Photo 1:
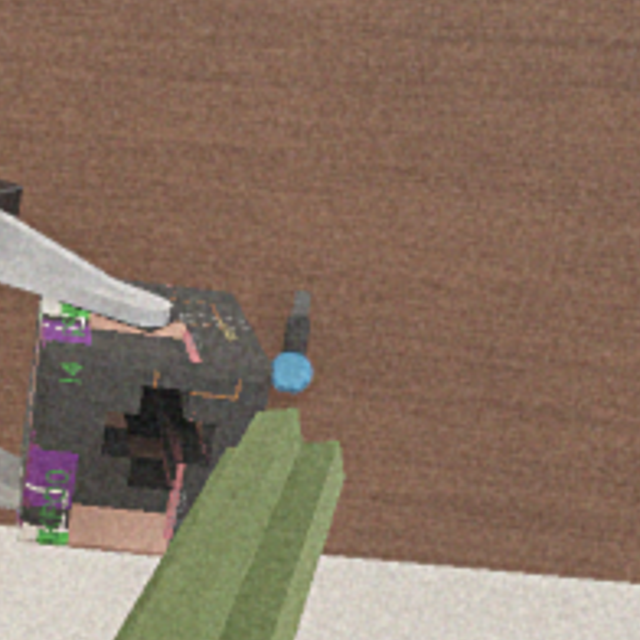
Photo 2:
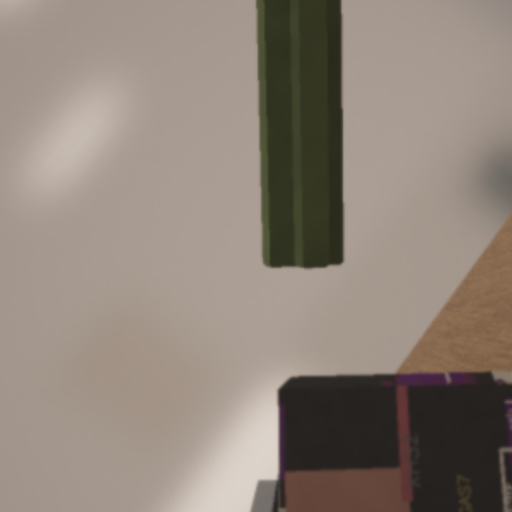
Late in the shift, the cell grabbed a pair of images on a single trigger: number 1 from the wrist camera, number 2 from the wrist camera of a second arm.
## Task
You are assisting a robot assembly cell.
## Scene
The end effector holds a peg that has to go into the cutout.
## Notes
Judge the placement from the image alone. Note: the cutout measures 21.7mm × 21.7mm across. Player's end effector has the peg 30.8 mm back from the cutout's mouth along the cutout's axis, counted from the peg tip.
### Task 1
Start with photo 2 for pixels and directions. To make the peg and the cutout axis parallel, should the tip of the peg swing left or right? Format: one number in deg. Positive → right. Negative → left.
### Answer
+1
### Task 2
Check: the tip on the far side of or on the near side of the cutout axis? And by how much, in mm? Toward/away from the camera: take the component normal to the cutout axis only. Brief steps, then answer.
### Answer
Photo 2: tip at (303,265), cutout at (358,384)
Photo 1: tip at (285,461), cutout at (158,439)
Let g be the gap along the axis, d the offset away from photo 2's camera, and s the offset to the right in photo 2
s ≈ -11.9 mm
In photo 2 it looks 29.5 mm out along the axis: 1.0 g - 0.08 d = 29.5
In photo 1 it looks 20.2 mm across the axis (right is positive): 0.92 d - 0.4 s = 20.2
Solving: g = 30.8 mm, d = 16.8 mm
Answer: Far side, 16.8 mm
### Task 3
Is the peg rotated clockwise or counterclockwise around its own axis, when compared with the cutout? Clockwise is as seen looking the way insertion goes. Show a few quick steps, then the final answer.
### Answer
Across its tip, its midline runs from (269,267) to (336,264)
Matched to the cutout, that would run from (268,266) to (338,265)
So it's rolled about 18° counterclockwise
Answer: Counterclockwise
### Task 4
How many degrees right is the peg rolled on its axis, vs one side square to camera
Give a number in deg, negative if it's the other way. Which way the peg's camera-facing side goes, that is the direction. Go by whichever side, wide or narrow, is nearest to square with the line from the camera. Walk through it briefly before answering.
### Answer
Across its tip, its midline runs from (269,267) to (336,264)
Square to the camera, that would run from (268,266) to (338,265)
So it's rolled about 19° right
Answer: +19
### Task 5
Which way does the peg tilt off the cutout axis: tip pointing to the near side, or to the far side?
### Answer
Far side
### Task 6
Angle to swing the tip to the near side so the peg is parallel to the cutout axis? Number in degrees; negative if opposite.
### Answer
+20
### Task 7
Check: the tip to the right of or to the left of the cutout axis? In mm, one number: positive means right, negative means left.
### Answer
-11.9
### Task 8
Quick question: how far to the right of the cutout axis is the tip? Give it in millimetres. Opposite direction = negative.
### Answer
-11.9
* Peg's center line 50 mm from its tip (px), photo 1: (227,590)
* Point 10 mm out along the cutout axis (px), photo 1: (163,460)
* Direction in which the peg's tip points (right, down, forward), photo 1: [0.32, -0.29, 0.90]
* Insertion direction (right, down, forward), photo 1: [-0.02, -0.35, 0.94]
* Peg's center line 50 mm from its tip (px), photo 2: (299,56)
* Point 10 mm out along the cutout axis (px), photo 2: (356,337)
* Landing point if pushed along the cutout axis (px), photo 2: (305,391)
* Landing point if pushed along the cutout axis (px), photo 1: (255,397)
